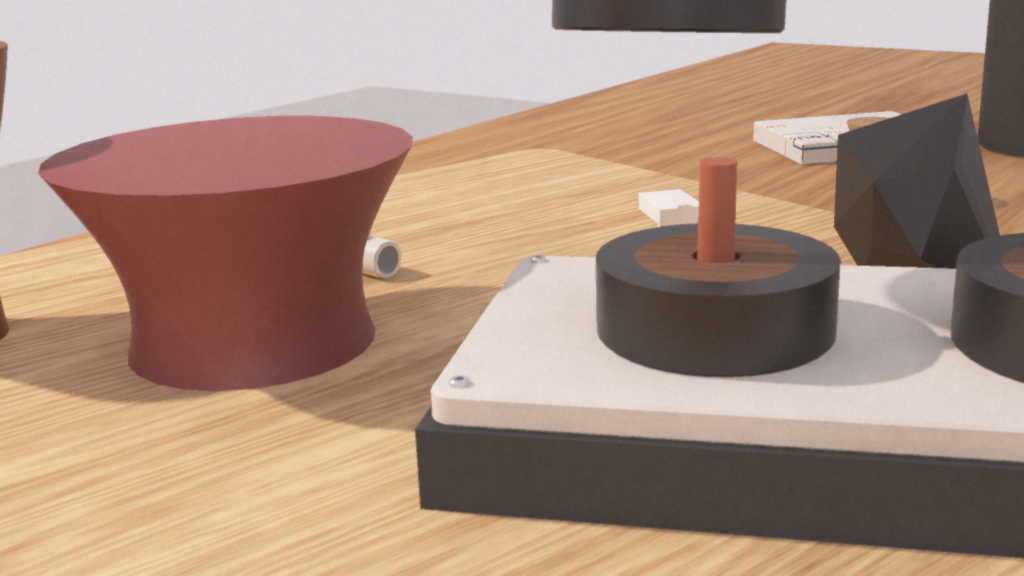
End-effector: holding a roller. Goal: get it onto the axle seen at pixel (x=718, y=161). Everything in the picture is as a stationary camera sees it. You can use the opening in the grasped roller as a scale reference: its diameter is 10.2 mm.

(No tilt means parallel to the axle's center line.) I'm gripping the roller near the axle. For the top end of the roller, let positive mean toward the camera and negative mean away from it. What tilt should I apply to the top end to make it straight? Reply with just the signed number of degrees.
6
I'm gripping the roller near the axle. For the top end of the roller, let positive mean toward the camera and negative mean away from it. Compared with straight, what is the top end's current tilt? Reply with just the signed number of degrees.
-6
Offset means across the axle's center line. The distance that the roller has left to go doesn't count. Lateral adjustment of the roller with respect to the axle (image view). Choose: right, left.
Right
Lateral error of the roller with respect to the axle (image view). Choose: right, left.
Left
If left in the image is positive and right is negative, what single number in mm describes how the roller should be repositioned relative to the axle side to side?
-11.4 mm
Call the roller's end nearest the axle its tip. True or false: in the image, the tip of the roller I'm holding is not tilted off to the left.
False
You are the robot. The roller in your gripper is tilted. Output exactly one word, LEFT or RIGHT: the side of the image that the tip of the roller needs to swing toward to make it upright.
RIGHT
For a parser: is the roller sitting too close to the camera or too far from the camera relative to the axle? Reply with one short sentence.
It is too far from the camera.
